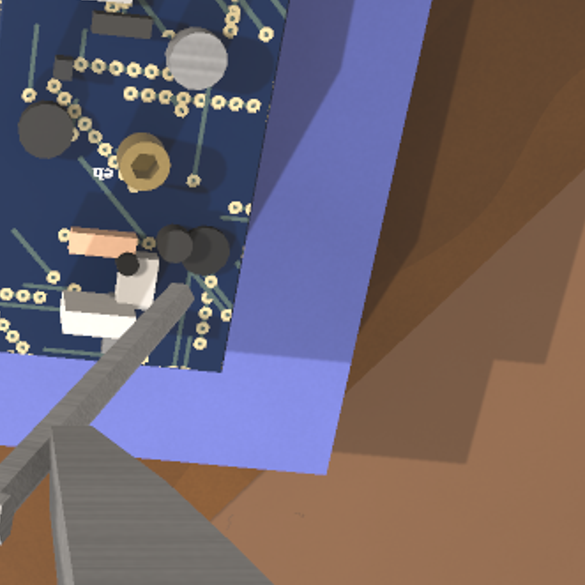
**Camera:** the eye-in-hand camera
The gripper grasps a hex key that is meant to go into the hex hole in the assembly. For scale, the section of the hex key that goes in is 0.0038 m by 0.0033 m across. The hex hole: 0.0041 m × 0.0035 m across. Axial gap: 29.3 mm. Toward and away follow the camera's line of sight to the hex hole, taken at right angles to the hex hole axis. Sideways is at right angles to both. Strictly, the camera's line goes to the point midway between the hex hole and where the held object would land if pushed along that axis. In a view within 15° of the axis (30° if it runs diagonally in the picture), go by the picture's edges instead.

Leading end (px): (179, 296)
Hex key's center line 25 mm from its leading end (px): (122, 360)
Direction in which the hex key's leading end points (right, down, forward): [0.37, -0.28, 0.88]
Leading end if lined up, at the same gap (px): (172, 230)
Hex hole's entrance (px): (145, 166)
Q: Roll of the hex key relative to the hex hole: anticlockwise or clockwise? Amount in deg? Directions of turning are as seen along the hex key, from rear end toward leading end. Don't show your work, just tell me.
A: 5.7° anticlockwise
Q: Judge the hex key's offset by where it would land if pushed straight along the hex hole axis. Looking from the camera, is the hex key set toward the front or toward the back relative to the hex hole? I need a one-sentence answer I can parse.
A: It is set toward the back.
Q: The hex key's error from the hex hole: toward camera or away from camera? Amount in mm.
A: Away from camera, 8.0 mm.
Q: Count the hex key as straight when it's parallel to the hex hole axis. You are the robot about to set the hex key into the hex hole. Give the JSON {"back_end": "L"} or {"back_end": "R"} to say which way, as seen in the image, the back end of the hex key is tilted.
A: {"back_end": "L"}
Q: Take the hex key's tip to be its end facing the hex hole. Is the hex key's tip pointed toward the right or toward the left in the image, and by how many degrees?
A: Toward the right, 17.9°
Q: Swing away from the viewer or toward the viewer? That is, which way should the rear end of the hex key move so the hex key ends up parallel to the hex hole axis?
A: Away
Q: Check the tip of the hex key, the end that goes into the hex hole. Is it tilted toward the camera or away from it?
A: Away from it
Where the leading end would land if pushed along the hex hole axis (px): (151, 223)
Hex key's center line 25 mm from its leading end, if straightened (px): (212, 382)
